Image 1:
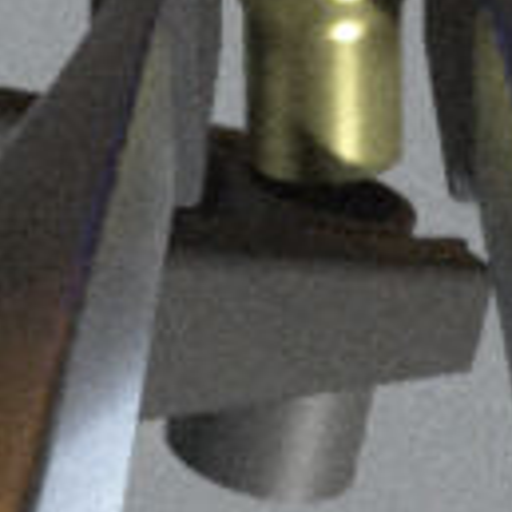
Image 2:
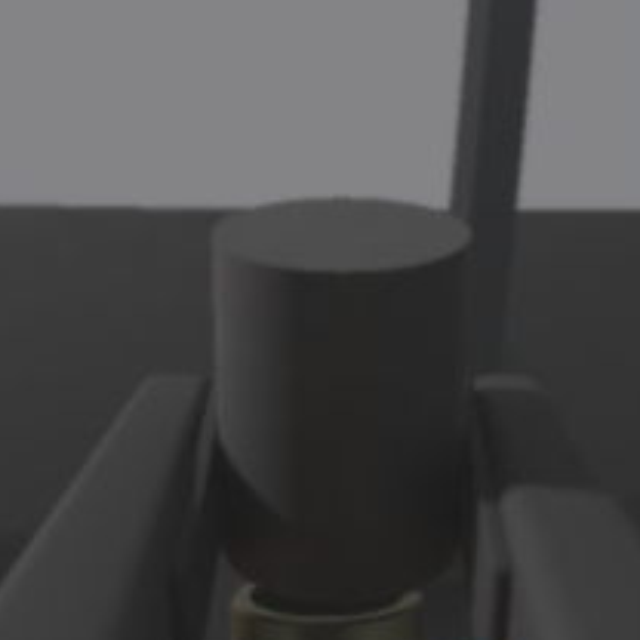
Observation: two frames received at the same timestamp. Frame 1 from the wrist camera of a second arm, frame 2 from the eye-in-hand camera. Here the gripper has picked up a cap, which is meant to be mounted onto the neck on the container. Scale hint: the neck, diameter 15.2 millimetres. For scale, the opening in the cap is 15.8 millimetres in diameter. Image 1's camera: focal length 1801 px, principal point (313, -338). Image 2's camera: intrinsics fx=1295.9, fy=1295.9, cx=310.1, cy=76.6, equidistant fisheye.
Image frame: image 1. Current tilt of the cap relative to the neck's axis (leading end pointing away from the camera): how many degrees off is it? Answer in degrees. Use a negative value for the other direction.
+7
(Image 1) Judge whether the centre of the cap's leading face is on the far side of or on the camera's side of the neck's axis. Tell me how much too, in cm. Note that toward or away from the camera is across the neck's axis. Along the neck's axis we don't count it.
0.1 cm to the far side
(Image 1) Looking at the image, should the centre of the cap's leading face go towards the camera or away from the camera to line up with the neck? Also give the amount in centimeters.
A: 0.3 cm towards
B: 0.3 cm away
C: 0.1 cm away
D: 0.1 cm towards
D
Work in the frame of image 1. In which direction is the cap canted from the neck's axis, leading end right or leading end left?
Right
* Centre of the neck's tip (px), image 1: (323, 152)
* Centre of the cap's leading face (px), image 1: (323, 187)
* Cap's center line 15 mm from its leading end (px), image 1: (286, 337)
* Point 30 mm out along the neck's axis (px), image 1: (327, 443)
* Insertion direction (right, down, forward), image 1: [-0.01, -0.99, -0.14]
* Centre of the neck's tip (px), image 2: (326, 594)
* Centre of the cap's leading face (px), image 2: (340, 544)
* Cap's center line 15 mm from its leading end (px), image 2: (341, 374)
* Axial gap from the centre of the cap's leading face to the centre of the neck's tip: 0.4 cm
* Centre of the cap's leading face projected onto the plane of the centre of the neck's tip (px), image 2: (340, 592)
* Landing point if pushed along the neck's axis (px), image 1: (322, 146)
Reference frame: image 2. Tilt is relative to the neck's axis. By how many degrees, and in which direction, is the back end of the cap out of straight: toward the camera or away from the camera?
16°, toward the camera
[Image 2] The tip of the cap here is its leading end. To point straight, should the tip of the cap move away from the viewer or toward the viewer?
toward
